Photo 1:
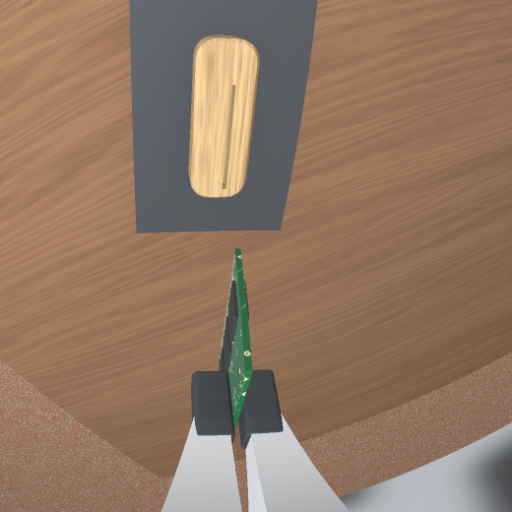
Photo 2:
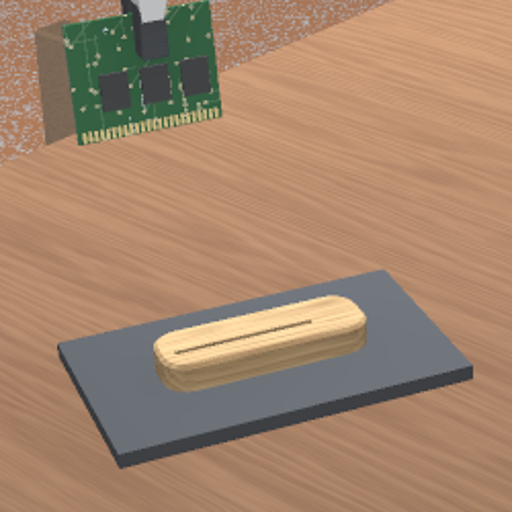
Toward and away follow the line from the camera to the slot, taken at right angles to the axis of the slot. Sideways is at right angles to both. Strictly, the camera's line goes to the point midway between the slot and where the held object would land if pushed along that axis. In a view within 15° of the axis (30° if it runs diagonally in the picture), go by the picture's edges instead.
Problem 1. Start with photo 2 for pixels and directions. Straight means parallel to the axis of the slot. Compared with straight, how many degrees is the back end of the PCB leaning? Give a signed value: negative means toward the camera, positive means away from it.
+7°

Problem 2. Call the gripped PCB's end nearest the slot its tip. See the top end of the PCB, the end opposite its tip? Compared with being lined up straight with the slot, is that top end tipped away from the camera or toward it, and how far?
Away from the camera, 7 degrees.

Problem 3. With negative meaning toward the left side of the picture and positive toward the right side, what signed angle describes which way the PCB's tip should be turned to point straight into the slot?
-3°

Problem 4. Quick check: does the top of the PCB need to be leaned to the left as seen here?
No.

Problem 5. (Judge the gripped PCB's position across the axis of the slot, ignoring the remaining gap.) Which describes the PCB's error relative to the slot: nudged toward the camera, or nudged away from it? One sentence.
It's nudged away from the camera.

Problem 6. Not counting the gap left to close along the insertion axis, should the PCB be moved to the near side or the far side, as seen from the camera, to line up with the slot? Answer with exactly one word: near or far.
near

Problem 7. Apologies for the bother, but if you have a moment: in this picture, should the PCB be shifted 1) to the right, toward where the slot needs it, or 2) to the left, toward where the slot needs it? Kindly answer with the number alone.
1

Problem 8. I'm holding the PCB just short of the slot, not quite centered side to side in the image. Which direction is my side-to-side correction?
Rightward.

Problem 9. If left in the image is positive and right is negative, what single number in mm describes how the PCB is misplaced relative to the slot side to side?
+27 mm
